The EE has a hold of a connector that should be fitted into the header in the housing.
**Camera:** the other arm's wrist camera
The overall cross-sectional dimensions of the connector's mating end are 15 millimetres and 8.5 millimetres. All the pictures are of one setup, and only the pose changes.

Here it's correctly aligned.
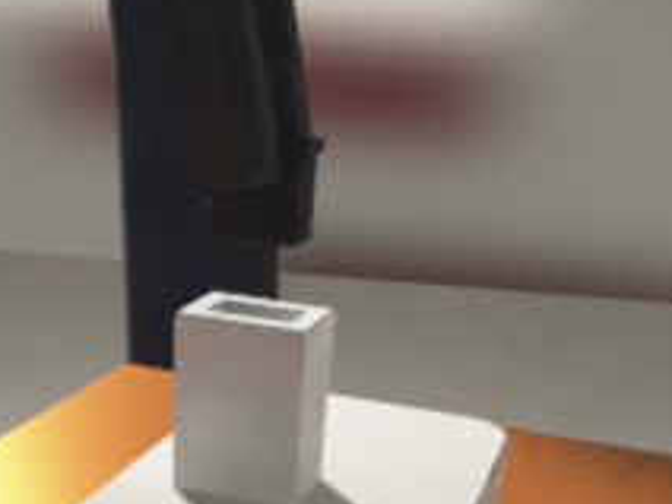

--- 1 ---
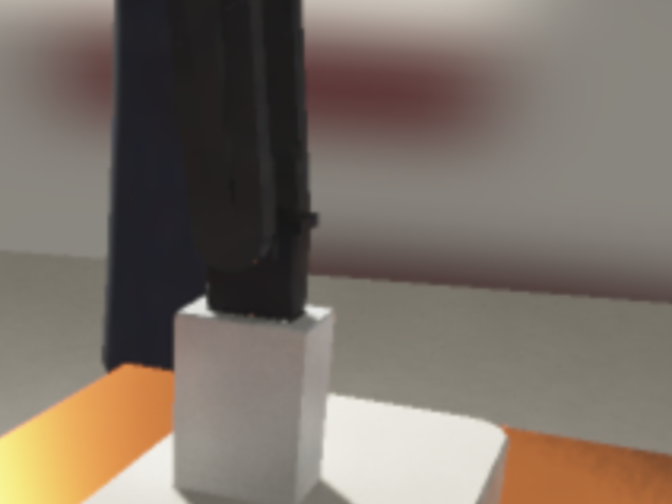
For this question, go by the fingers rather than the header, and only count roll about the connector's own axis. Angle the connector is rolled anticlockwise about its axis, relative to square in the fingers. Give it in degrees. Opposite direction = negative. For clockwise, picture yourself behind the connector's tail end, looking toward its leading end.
0.1

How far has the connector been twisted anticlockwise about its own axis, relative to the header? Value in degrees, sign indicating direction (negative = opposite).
0.0

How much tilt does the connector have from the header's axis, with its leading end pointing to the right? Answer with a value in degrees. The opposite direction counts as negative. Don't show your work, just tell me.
0.2

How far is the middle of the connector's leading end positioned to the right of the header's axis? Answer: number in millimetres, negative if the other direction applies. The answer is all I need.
0

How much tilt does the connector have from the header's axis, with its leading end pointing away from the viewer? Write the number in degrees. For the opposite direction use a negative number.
-0.1
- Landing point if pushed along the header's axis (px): x=256, y=310
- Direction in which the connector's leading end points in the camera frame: [-0.06, 0.90, 0.44]

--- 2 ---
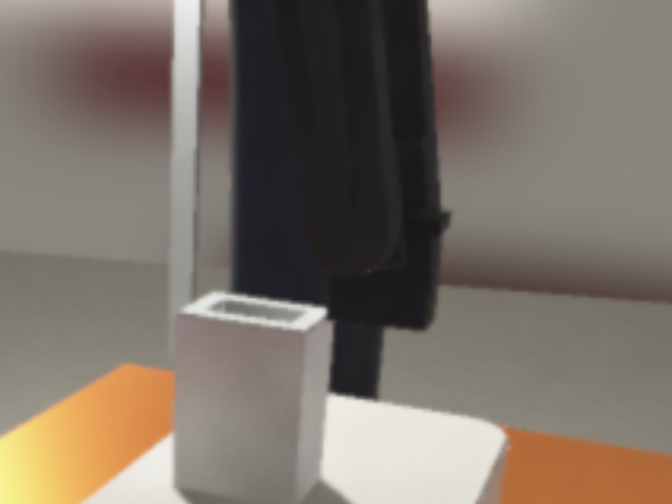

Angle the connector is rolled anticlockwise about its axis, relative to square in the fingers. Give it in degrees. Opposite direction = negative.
7.9

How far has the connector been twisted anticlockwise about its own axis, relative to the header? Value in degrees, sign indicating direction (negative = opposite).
2.3

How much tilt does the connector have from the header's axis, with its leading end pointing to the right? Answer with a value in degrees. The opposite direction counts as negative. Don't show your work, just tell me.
1.8

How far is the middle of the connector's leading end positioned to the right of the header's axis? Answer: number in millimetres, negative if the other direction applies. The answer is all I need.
19

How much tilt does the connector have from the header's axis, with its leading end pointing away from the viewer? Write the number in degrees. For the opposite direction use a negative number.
-0.5
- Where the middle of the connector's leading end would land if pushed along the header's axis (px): x=377, y=353
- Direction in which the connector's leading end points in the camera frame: [-0.03, 0.90, 0.43]

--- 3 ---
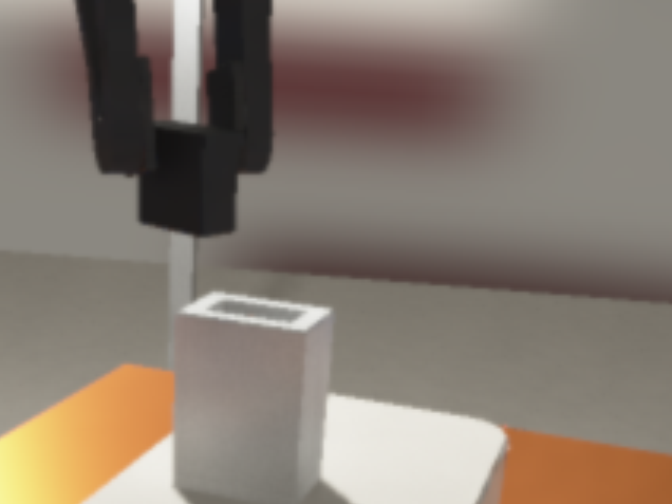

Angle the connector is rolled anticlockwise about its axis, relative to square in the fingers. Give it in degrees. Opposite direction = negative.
25.5

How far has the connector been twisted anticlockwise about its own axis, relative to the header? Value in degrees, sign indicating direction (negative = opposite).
-21.6

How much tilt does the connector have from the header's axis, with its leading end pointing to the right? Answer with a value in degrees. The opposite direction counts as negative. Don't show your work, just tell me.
0.0

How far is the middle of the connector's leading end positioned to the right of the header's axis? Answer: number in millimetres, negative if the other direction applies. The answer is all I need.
-12

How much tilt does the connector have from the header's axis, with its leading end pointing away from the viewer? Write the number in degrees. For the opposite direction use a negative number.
0.0
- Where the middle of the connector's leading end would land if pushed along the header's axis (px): x=184, y=300
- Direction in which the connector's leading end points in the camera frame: [-0.06, 0.90, 0.44]

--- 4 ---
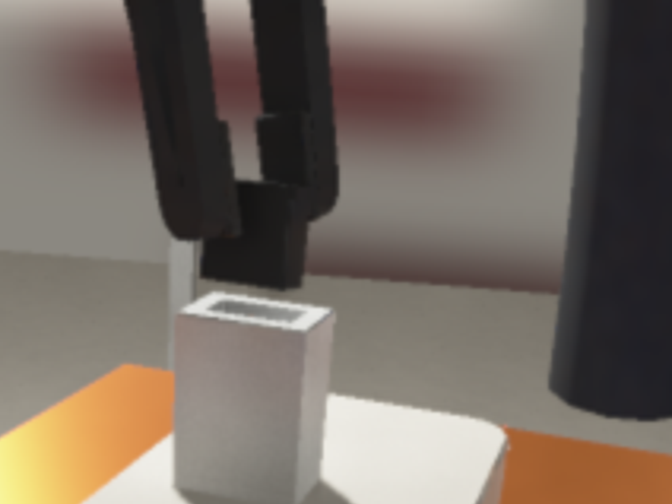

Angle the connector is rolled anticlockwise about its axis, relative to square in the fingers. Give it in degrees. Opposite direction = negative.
27.3

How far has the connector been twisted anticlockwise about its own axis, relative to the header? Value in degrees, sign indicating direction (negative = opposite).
-5.4

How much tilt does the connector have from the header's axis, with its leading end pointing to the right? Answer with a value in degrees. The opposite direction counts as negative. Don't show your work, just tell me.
-2.4

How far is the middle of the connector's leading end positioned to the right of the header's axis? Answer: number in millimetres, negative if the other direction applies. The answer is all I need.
-1

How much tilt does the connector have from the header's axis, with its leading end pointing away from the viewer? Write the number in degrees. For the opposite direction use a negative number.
-7.2
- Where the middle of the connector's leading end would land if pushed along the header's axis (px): x=249, y=316
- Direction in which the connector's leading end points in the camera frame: [-0.10, 0.94, 0.32]

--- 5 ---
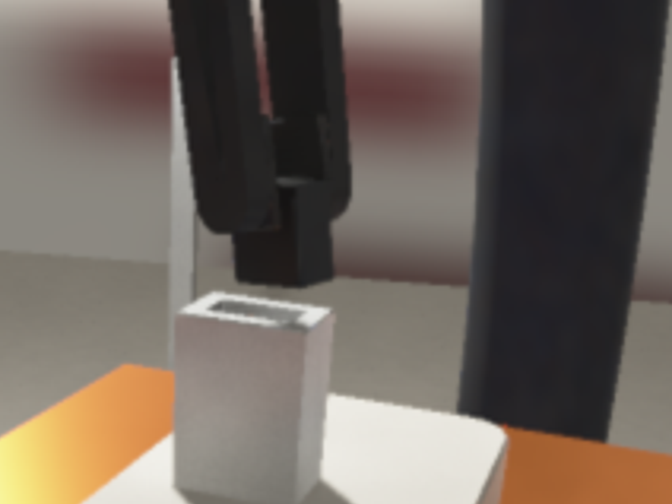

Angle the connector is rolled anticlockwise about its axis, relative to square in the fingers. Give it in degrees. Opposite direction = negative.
-0.2

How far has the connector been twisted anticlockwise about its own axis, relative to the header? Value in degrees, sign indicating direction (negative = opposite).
-25.3

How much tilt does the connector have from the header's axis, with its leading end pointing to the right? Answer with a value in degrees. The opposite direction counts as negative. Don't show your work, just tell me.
7.9

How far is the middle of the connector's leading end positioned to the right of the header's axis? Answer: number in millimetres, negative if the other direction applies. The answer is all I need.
4

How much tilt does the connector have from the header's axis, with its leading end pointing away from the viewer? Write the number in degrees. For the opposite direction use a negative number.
-3.2
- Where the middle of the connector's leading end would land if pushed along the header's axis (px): x=282, y=316
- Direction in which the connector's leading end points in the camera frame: [0.08, 0.92, 0.39]

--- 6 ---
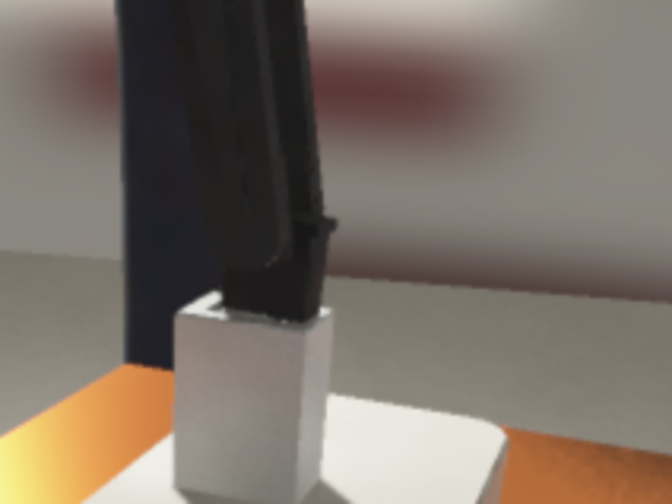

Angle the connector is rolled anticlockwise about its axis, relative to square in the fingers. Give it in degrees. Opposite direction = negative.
-2.8

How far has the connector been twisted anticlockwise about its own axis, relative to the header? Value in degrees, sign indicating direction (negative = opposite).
-2.8

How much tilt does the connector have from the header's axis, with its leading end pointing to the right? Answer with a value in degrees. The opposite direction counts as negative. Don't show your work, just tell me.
-2.6

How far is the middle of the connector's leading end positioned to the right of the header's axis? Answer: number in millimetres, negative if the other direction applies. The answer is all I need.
2

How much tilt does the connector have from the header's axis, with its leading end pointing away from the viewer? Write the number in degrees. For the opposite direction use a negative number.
-0.7
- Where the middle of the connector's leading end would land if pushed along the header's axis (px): x=269, y=313
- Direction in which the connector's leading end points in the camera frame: [-0.11, 0.90, 0.42]

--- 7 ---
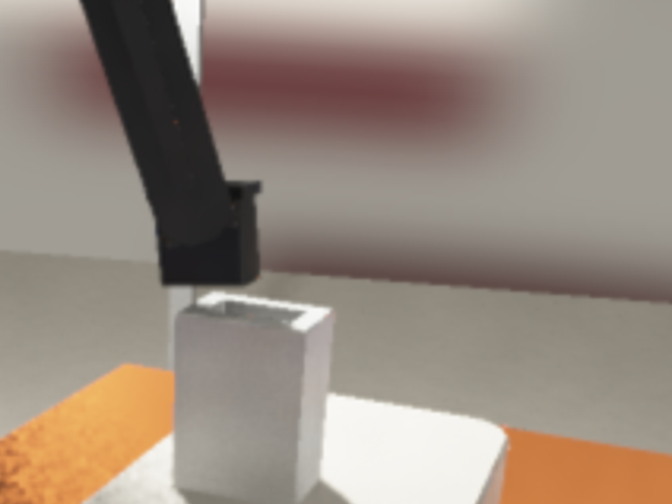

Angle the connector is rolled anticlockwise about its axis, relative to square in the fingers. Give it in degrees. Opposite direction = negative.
-22.7

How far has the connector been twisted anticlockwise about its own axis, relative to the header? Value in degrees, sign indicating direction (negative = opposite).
0.6

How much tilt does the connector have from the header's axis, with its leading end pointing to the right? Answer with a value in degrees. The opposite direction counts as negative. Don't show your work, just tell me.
6.8

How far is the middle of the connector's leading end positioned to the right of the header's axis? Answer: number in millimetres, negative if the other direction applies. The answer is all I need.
-8

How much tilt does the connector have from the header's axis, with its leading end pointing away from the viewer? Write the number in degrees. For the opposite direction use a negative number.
-3.0
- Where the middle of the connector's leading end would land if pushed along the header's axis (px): x=210, y=304
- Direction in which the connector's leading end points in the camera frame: [0.06, 0.92, 0.39]
